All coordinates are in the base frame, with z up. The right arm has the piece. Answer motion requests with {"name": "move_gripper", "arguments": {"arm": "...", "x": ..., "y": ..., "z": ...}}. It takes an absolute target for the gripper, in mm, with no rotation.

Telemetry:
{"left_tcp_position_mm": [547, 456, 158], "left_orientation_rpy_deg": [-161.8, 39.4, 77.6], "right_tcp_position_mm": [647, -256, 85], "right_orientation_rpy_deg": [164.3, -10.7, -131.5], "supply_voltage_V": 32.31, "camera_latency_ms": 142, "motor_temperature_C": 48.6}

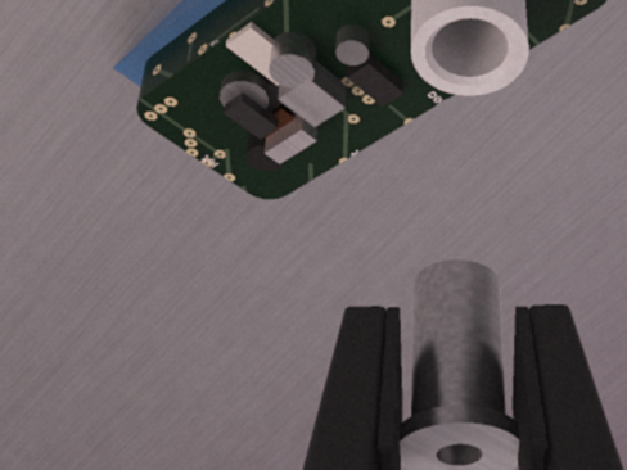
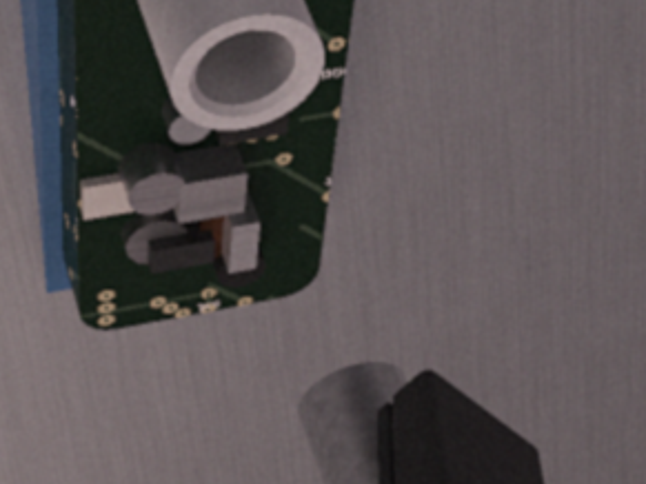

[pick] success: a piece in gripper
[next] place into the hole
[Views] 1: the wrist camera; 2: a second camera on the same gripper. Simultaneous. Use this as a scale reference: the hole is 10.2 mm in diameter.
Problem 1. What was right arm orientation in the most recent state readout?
[164.3, -10.7, -131.5]
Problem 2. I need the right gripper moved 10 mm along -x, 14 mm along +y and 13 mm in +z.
{"name": "move_gripper", "arguments": {"arm": "right", "x": 637, "y": -242, "z": 98}}
